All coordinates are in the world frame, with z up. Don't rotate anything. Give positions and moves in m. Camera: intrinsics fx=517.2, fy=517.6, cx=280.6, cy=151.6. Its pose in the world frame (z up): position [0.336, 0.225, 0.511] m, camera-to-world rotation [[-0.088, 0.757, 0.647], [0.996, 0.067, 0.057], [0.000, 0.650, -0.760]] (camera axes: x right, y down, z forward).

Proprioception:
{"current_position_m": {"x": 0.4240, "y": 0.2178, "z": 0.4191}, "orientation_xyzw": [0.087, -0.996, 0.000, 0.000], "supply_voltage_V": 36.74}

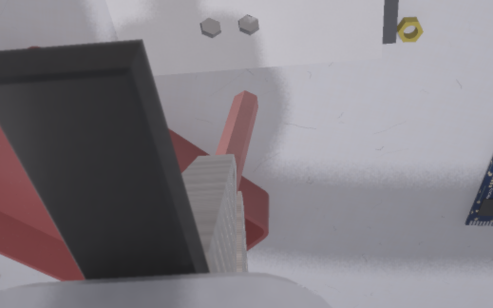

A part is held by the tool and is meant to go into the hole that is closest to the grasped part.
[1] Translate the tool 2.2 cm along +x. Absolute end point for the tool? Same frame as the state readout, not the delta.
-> {"x": 0.4460, "y": 0.2178, "z": 0.4191}
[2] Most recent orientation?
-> [0.087, -0.996, 0.000, 0.000]
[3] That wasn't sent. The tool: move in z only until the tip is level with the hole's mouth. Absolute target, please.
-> {"x": 0.4240, "y": 0.2178, "z": 0.3756}
